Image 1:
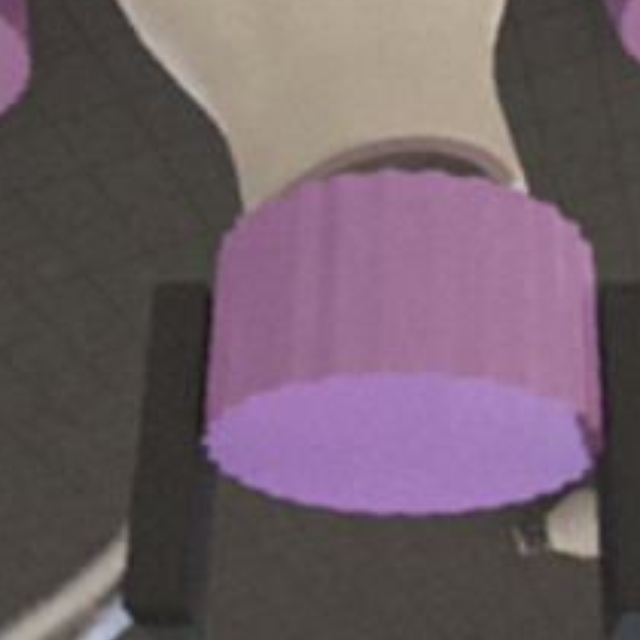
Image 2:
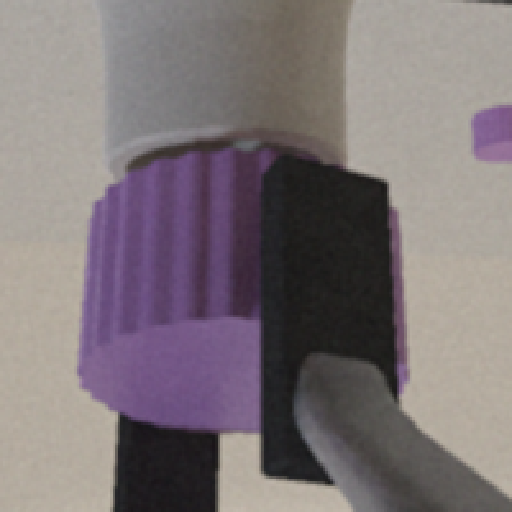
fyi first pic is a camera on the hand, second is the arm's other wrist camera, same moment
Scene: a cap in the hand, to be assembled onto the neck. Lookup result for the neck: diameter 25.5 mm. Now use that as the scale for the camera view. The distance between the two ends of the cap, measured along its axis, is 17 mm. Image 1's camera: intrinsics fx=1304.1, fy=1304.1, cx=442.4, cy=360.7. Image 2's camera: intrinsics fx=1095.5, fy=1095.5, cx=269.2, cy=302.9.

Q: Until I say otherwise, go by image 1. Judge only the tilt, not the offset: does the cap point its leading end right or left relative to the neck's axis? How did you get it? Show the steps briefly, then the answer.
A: Leading end at (406, 271)
10 mm back along its center line: (404, 376)
If it were straight, that would be at (431, 366)
The difference has a component of 28.3 px left
At about 12.01 px/mm, that's 28.3 / 12.01 = 2.4 mm
Its tail end leans asin(2.4 / 10) = 14° that way, so its leading end points right
=> right
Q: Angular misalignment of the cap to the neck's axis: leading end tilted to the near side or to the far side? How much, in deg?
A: near side, 6°
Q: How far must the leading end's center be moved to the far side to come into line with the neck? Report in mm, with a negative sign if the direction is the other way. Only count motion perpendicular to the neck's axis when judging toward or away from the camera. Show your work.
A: Image 1: leading end at (406, 271), neck at (392, 229)
Image 2: leading end at (245, 232), neck at (226, 171)
Let g be the gap along the axis, d the offset away from image 1's camera, and s the offset to the right in image 1
s ≈ 0.3 mm
In image 1 it looks 3.8 mm out along the axis: 0.79 g + 0.61 d = 3.8
In image 2 it looks 1.9 mm across the axis (right is positive): -0.95 d - 0.3 s = 1.9
Solving: g = 6.4 mm, d = -2.1 mm
=> 2.1
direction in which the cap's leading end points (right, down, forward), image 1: [0.00, -0.91, 0.42]
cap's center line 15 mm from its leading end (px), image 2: (243, 367)
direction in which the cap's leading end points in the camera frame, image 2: [0.00, -0.91, 0.42]
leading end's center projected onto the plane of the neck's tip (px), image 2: (244, 173)
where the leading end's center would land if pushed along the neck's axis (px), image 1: (391, 215)
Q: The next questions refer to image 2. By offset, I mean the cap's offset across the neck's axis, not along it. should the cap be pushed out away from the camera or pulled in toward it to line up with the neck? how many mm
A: pulled in toward the camera, 0.9 mm
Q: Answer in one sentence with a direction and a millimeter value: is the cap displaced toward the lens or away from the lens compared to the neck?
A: It is displaced 0.9 mm away from the lens.
